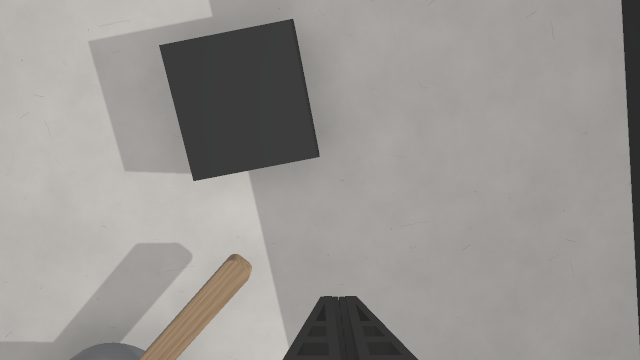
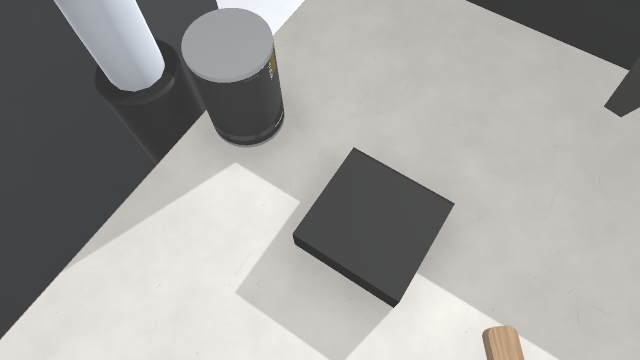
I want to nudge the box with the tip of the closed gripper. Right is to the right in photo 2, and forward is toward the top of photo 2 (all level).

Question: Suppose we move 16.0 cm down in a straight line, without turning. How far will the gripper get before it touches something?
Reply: All the way
